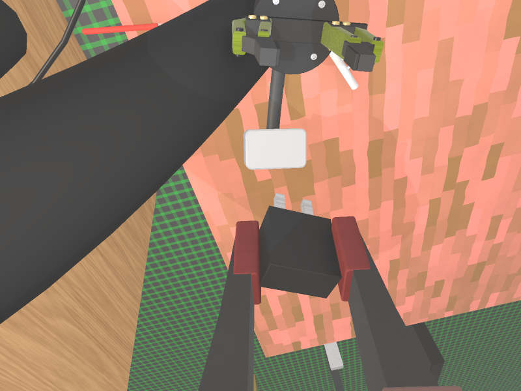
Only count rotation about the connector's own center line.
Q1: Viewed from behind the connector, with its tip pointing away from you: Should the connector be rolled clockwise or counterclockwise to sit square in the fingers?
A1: Counterclockwise
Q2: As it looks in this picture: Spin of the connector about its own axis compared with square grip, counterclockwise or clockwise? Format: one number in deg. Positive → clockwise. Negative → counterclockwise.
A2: 19
